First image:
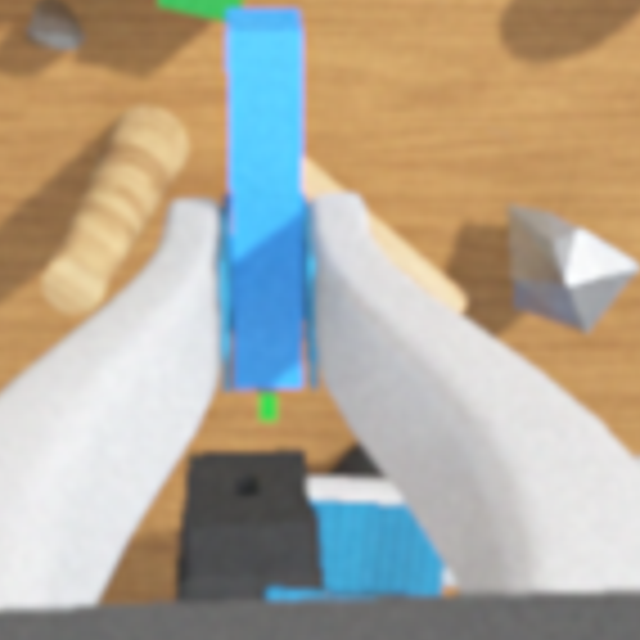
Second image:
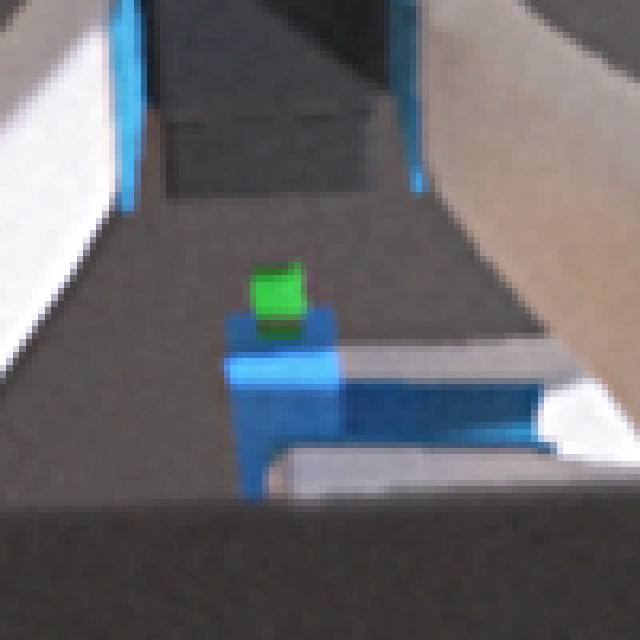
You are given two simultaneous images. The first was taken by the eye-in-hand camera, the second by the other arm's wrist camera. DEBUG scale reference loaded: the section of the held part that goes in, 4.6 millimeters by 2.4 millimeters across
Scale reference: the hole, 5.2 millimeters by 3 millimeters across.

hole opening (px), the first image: (246, 485)
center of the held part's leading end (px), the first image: (267, 413)
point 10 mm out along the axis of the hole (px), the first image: (244, 421)
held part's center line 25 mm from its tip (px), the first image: (265, 242)
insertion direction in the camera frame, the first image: [0.04, 0.93, 0.37]
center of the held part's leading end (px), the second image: (275, 271)
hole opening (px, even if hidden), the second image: (269, 152)
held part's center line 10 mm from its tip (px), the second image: (284, 360)
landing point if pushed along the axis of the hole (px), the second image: (270, 168)
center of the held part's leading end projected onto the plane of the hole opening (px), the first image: (269, 485)
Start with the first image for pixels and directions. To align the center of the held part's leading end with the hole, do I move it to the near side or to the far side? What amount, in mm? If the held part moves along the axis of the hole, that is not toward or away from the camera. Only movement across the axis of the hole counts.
0.1 mm to the far side
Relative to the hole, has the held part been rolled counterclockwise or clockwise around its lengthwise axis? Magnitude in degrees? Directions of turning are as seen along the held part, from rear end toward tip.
Hard to tell from this view: somewhere between 12.0° clockwise and 19.0° counterclockwise. I'd look again from closer, or from another side.
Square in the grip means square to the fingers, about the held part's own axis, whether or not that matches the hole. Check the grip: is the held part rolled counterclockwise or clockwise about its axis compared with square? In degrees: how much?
Can't tell exactly from this view: somewhere between 16.0° clockwise and 16.0° counterclockwise. A closer look or another angle would help.
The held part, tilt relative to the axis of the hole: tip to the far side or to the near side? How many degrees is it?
2.2° to the far side
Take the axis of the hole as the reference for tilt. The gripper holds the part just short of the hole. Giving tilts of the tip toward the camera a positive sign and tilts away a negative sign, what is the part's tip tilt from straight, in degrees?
-2.2°
